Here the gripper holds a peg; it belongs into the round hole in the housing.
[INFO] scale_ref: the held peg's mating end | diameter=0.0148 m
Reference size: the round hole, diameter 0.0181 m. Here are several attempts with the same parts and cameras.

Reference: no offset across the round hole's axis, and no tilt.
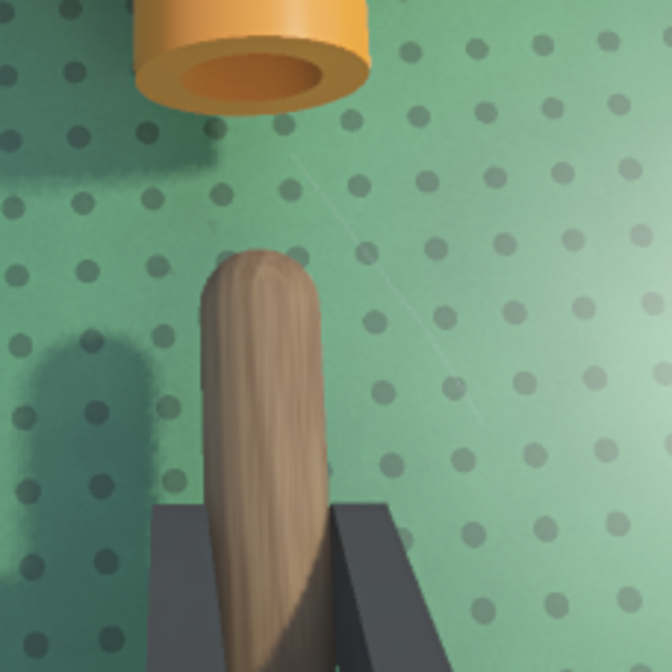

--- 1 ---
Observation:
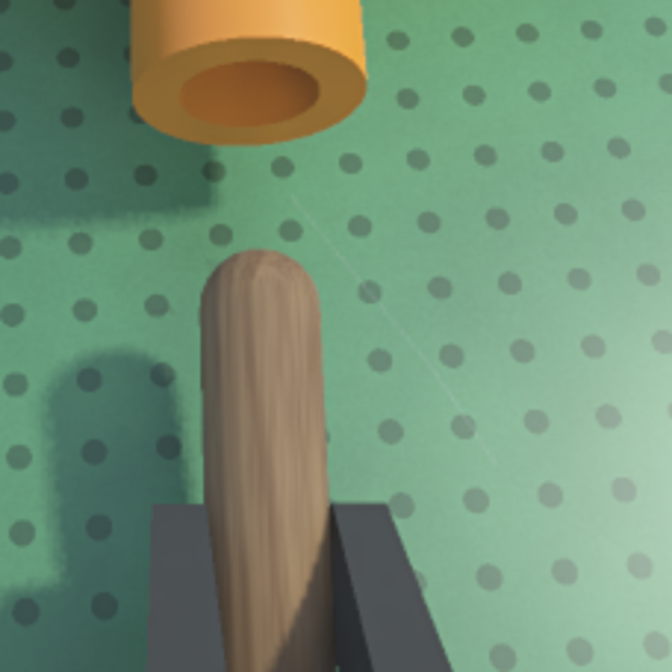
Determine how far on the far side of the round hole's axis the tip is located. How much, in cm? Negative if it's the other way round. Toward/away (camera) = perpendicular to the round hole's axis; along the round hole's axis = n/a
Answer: 0.3
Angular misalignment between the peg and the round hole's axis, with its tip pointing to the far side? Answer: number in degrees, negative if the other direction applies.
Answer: -8.4

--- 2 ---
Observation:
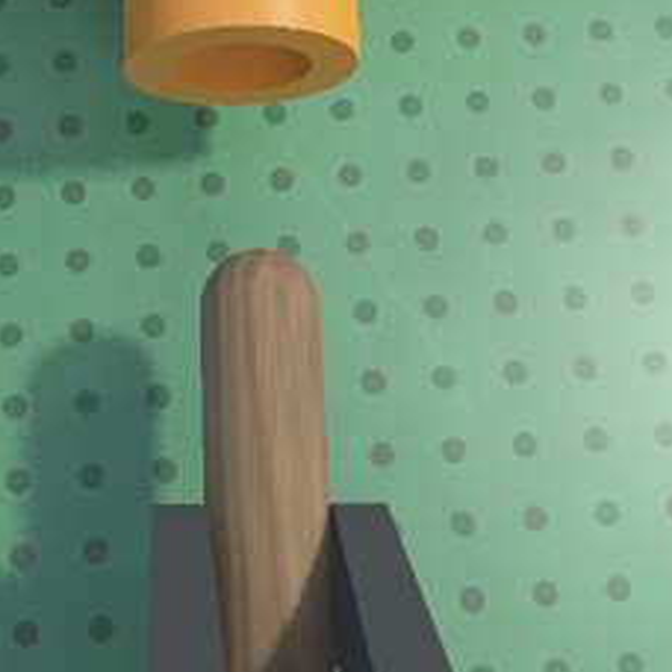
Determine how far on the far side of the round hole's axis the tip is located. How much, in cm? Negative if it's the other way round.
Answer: 0.0
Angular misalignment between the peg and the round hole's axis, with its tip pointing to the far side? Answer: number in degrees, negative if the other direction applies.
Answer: 0.0

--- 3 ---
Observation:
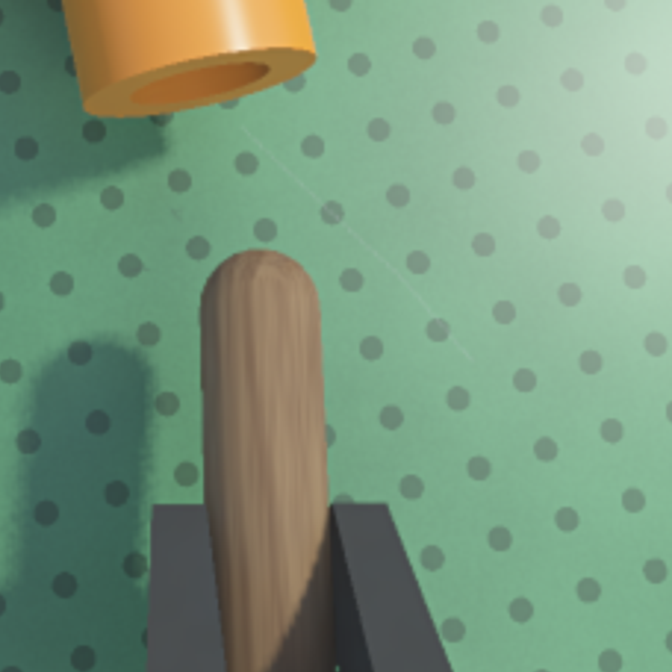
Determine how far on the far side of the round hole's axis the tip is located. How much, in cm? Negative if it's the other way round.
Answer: 0.0
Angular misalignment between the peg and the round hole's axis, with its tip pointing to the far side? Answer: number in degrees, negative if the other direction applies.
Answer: 8.3

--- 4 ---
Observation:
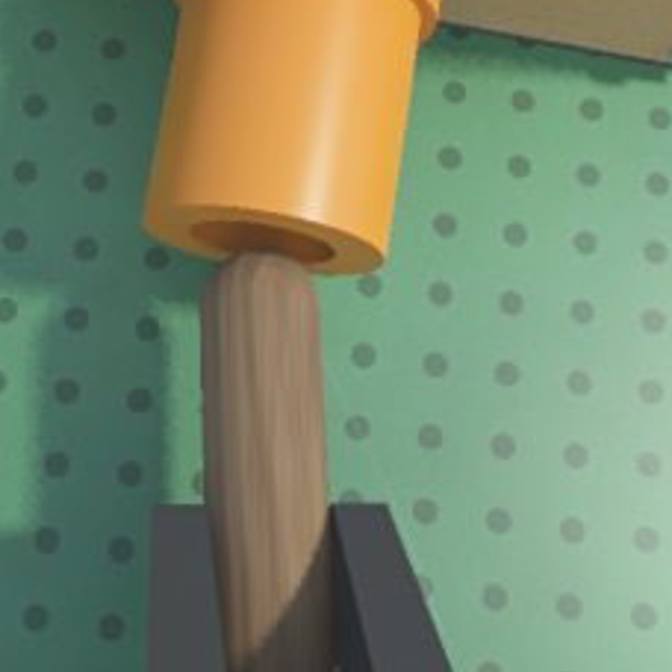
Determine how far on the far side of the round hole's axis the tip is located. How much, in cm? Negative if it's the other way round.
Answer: 0.3

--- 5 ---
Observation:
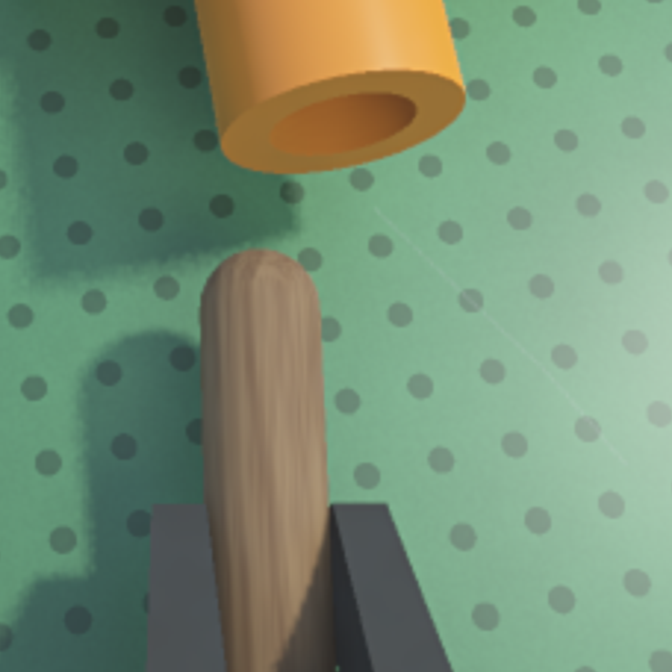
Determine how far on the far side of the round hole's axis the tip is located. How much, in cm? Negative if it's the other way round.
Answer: 0.7
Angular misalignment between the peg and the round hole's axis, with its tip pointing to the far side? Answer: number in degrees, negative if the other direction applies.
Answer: -3.9

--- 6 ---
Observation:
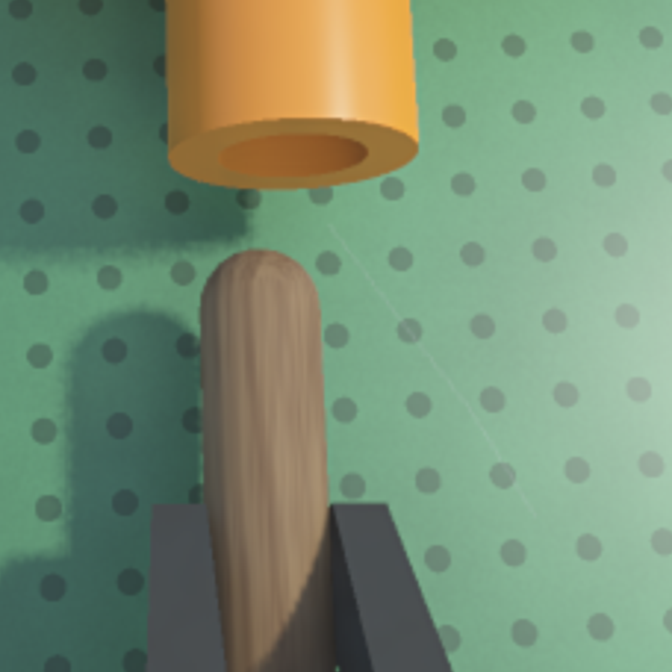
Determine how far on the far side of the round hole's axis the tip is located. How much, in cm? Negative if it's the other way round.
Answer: 0.8
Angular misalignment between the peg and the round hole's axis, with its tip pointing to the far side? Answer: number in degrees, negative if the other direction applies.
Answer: 0.0

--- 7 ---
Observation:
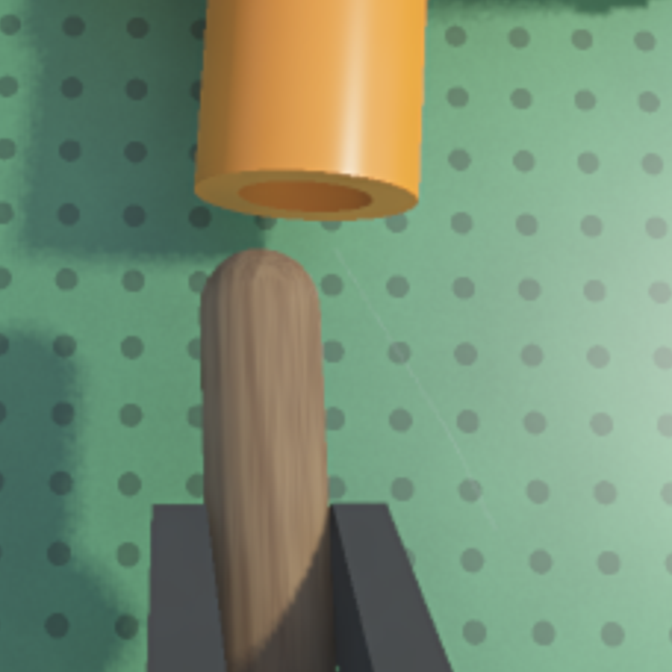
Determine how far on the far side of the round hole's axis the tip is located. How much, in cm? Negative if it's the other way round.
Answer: -1.4
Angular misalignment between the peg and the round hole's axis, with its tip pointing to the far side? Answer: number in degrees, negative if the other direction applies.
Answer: 2.4
